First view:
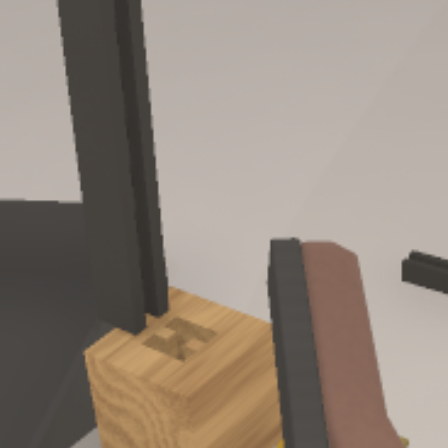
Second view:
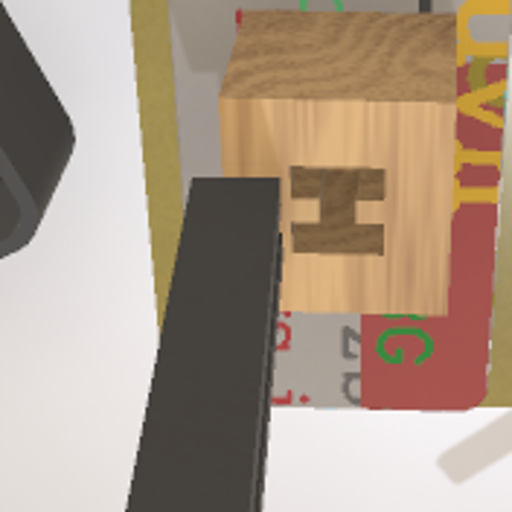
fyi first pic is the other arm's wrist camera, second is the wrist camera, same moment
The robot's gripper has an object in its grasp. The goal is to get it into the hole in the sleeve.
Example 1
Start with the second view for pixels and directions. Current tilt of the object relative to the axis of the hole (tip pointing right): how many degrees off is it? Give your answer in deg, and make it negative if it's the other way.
-3
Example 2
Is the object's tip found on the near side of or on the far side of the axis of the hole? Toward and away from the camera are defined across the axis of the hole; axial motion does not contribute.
Far side
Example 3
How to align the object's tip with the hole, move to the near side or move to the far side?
Near side
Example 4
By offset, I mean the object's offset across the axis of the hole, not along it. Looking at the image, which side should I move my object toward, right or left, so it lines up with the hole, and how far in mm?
Right, 8.6 mm
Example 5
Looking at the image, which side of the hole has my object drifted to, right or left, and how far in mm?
Left, 8.6 mm
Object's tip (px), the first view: (133, 316)
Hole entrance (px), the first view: (179, 338)
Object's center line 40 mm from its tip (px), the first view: (107, 76)
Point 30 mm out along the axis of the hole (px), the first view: (157, 158)
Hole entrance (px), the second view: (337, 211)
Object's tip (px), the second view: (238, 217)
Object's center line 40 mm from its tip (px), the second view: (203, 474)
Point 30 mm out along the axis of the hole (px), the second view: (314, 389)
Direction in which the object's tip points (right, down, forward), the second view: [0.00, -0.63, 0.78]
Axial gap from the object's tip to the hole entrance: 0.0009 m
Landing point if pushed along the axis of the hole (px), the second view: (239, 212)
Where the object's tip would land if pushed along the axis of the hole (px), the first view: (134, 321)
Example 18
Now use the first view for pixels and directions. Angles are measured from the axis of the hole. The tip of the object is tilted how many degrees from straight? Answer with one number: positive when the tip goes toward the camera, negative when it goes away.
-2°
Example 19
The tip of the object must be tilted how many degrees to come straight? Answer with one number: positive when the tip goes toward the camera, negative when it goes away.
+2°
